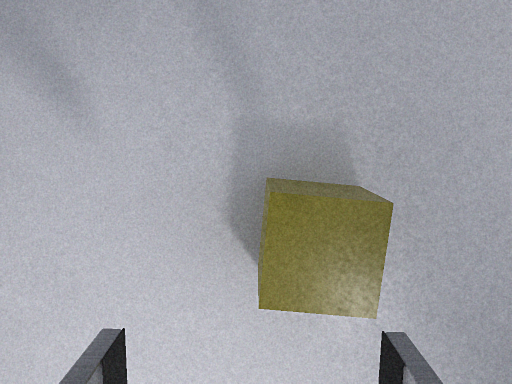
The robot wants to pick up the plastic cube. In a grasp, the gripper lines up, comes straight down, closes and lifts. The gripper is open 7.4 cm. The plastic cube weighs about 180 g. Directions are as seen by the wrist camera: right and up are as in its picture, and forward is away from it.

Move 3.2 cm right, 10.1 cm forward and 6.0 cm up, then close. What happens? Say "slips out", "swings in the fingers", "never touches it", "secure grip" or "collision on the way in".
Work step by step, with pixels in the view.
Open fingertips: (244, 171) and (376, 173)
Their height above the table: 2.2 cm
Way in: clear.
The fingers overlap it by 3.7 cm from their tips.
They meet a corner or a slope.
That's too steep for friction to hold.
Answer: slips out
